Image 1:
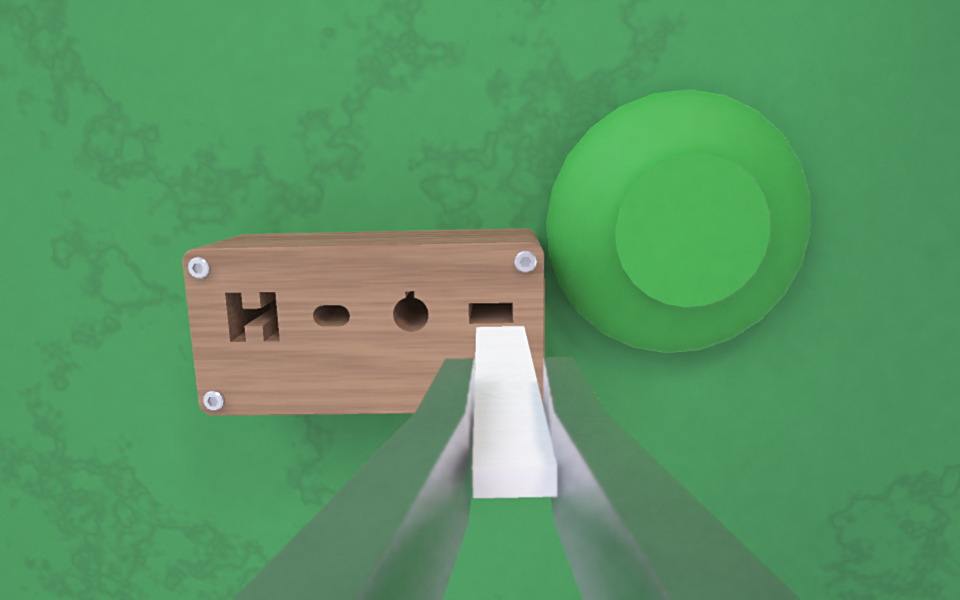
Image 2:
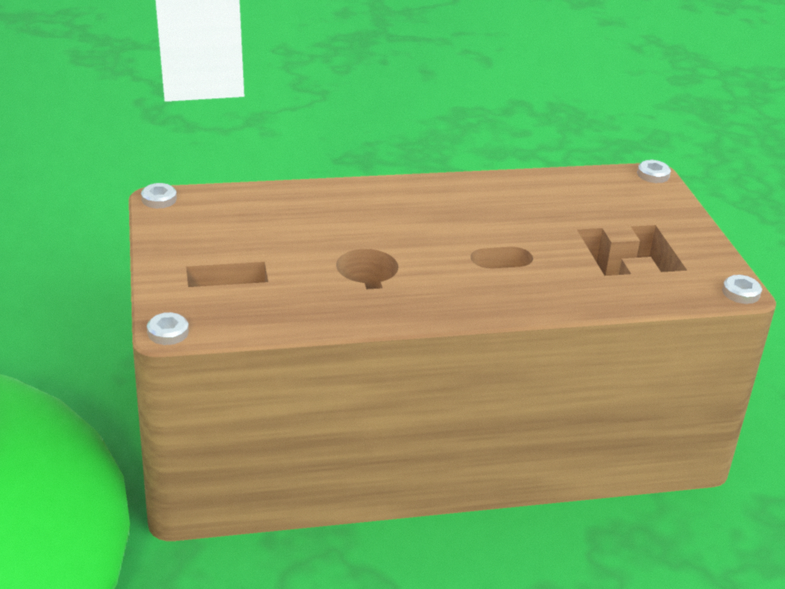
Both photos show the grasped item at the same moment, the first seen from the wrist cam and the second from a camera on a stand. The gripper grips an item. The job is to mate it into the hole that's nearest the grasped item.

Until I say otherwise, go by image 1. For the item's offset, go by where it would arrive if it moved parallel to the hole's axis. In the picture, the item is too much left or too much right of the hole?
Too much right
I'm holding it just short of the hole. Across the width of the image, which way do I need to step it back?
To the left.
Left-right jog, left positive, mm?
2.8 mm
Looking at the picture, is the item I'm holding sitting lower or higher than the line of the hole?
higher
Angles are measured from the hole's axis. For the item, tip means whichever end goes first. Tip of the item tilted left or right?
Left
